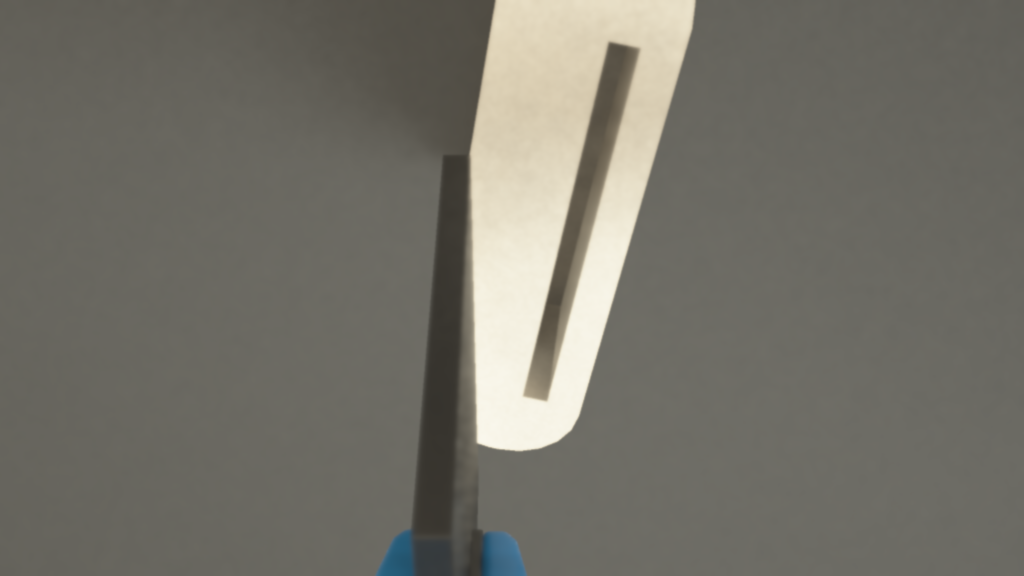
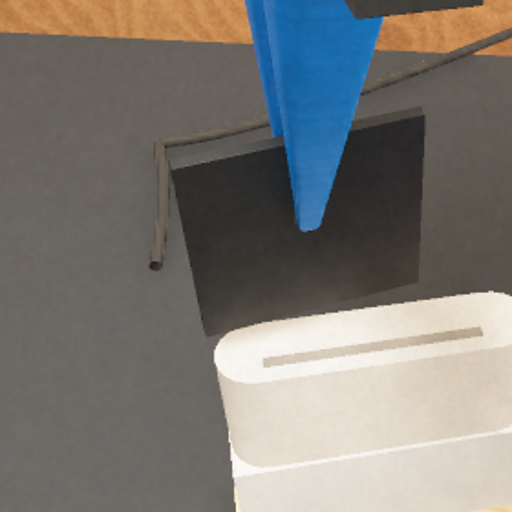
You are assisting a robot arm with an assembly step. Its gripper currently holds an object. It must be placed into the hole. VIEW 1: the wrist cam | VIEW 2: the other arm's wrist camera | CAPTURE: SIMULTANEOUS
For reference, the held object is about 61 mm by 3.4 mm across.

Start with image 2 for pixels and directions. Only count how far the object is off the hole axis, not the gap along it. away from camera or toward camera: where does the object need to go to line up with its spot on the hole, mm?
toward camera, 10.9 mm
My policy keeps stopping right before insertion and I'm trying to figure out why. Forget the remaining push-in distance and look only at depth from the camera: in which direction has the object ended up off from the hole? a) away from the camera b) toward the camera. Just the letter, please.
a
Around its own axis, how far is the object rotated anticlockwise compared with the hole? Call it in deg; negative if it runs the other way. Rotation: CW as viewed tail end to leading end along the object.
+9.3
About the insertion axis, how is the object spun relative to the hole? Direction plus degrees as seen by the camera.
CCW 9.3°
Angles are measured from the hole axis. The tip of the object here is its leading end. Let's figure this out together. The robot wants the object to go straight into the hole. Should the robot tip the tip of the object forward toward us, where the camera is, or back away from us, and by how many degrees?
Forward toward us, 7.1 degrees.
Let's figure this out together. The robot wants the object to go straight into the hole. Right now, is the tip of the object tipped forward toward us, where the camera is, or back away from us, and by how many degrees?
Back away from us, 7.1 degrees.
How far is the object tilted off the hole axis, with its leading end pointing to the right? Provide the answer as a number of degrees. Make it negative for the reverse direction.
-1.1
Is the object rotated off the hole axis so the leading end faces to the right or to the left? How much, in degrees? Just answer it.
1.1° left
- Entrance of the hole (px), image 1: (574, 243)
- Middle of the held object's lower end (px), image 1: (463, 337)
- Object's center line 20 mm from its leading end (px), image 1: (458, 442)
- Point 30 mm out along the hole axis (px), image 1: (554, 394)
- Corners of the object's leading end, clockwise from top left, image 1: (443, 154), (470, 154), (478, 480), (456, 480)
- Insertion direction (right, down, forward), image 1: [0.12, -0.61, 0.78]
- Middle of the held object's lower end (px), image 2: (313, 305)
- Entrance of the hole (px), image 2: (374, 346)
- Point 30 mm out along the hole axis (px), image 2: (370, 261)
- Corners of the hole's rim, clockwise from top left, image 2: (261, 358), (480, 326), (484, 335), (263, 368)
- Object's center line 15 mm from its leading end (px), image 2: (310, 267)
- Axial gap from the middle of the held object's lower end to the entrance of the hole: 7.2 mm
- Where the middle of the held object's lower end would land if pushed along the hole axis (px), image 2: (315, 324)
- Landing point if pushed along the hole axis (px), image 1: (470, 305)
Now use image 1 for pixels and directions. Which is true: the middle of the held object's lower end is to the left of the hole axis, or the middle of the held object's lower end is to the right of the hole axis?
Left
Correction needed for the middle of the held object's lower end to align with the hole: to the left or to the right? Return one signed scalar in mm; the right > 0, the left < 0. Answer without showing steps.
+12.8
